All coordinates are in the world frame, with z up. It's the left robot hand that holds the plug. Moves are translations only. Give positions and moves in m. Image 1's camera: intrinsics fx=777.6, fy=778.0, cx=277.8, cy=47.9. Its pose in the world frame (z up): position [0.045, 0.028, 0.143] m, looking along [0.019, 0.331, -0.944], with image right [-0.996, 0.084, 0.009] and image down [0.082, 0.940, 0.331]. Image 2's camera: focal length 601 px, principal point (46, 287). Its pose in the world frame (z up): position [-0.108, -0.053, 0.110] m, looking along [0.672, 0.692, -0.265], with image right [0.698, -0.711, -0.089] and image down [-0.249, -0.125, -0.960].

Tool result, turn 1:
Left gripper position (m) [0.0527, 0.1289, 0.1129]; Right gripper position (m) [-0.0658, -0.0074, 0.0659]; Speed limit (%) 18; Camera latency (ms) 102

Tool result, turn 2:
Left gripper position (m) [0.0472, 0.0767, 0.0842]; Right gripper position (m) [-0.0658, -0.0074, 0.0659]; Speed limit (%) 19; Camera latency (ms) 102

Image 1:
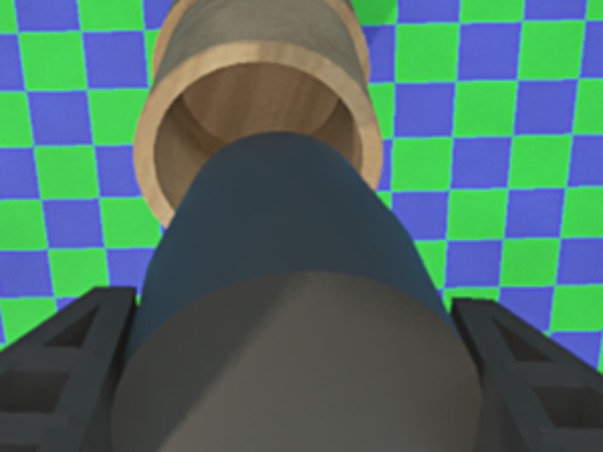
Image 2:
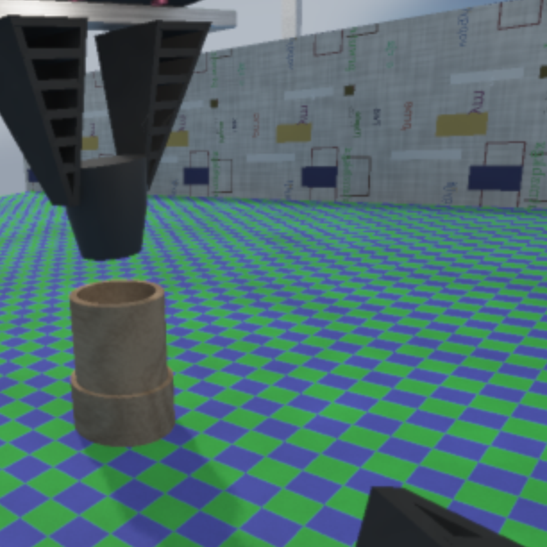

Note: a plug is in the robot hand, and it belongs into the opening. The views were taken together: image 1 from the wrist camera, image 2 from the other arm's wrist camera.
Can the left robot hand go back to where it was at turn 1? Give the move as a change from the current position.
[0.0055, 0.0522, 0.0287]
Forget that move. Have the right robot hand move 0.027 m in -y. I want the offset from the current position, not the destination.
[0.0000, -0.0270, 0.0000]
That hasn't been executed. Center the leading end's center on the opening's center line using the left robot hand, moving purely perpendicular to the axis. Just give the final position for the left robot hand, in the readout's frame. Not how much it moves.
[0.0495, 0.0775, 0.0842]
